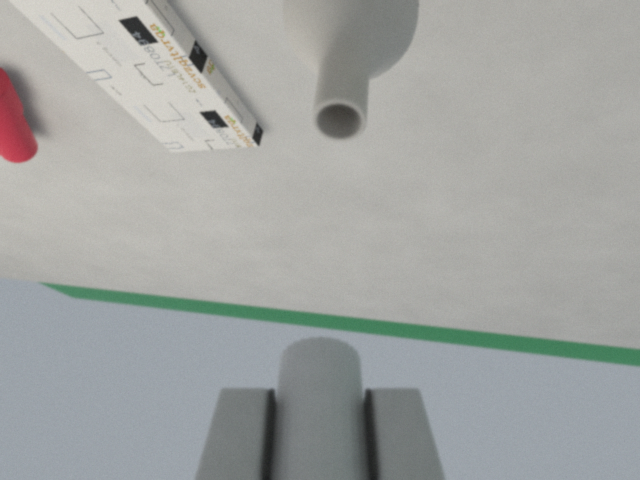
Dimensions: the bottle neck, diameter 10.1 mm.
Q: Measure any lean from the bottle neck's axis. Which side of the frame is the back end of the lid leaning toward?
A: Right

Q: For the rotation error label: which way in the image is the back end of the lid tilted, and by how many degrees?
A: Right, 5°

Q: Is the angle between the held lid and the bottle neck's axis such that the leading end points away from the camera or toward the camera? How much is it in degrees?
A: Away, 14°

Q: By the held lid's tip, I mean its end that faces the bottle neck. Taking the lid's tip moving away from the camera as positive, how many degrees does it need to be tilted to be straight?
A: -14°

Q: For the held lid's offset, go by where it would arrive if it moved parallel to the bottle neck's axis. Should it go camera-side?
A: Yes.

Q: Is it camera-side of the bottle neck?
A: No.
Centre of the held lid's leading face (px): x=319, y=361
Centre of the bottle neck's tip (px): x=338, y=121
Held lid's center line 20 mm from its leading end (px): x=319, y=461
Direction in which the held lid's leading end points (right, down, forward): [0.00, -0.66, 0.75]
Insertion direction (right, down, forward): [0.09, -0.82, 0.57]
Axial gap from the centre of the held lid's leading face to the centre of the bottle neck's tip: 33 mm
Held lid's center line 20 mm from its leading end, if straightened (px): x=309, y=470
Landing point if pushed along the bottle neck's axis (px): x=332, y=230
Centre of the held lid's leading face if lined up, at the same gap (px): x=322, y=276
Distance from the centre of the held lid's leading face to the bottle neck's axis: 34 mm
